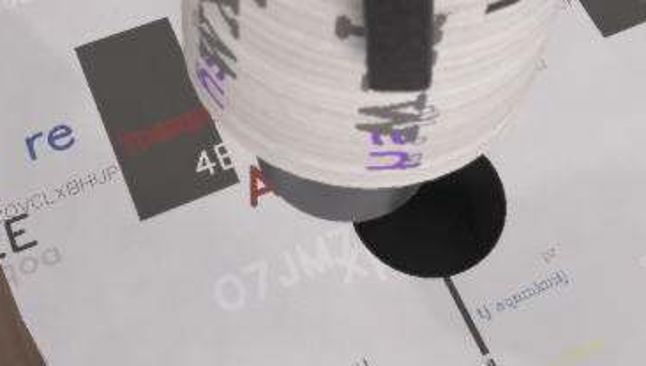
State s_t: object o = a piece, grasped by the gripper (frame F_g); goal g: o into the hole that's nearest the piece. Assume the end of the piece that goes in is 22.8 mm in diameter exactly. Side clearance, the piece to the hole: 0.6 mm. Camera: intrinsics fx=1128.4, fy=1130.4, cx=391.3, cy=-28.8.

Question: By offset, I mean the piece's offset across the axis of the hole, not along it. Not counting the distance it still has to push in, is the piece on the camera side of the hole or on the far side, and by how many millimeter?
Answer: On the camera side, 7 mm.
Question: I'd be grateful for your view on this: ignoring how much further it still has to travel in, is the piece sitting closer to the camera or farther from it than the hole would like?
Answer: closer
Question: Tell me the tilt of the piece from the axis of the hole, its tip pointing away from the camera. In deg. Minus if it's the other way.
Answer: -5.2
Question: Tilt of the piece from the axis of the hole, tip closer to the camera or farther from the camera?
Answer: Closer
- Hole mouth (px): [427, 200]
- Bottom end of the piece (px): [343, 146]
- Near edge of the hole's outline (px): [412, 276]
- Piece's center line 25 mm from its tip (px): [362, 27]
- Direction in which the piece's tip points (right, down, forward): [-0.12, 0.64, 0.76]
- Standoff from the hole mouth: 25 mm
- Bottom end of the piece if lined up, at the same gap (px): [450, 123]
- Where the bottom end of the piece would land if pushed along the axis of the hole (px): [332, 221]
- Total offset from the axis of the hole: 15 mm
